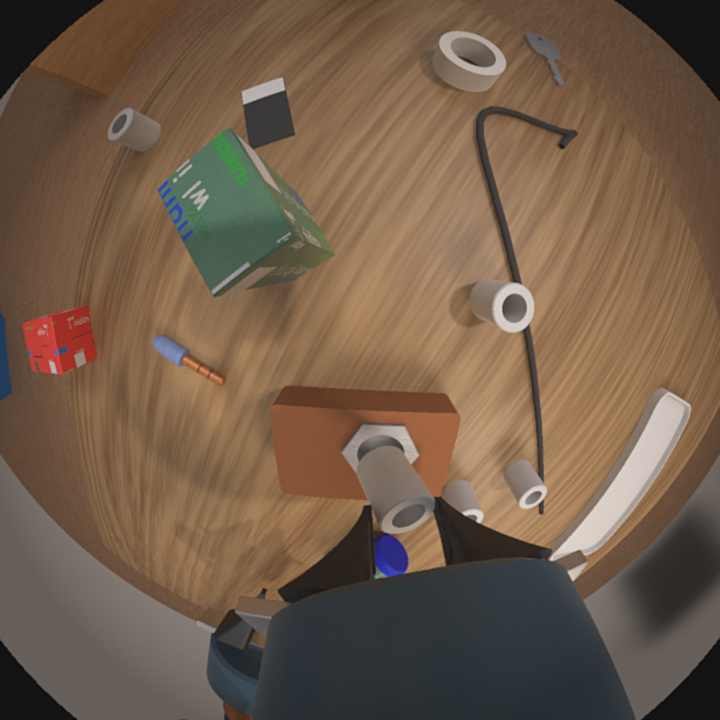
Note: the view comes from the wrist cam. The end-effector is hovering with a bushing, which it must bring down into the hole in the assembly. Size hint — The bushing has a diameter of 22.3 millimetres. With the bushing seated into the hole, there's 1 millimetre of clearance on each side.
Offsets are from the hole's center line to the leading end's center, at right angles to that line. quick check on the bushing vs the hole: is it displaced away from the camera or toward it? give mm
toward the camera, 9.4 mm
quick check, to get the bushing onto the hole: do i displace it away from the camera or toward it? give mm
away from the camera, 9.4 mm
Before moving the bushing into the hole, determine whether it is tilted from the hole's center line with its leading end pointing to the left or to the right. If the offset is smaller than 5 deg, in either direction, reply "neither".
Left
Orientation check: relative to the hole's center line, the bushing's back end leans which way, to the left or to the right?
Right
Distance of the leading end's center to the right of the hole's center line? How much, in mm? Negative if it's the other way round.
-0.2
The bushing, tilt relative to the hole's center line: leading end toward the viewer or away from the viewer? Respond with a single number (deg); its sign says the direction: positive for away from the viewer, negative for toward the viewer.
-5
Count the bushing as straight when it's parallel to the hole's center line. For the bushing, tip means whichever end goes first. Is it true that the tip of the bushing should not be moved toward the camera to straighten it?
Yes
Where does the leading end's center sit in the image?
(381, 466)
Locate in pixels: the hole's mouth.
(380, 454)
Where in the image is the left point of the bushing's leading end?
(356, 473)
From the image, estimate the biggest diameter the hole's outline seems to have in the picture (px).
48 px
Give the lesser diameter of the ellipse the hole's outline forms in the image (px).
37 px
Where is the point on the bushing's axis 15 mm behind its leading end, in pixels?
(394, 490)
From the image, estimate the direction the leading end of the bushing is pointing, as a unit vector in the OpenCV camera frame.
[-0.29, -0.38, 0.88]
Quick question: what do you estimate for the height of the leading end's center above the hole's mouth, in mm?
20.3 mm
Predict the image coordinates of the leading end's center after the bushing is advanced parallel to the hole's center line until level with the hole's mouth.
(379, 439)
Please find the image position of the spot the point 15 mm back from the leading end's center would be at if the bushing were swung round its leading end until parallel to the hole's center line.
(382, 490)
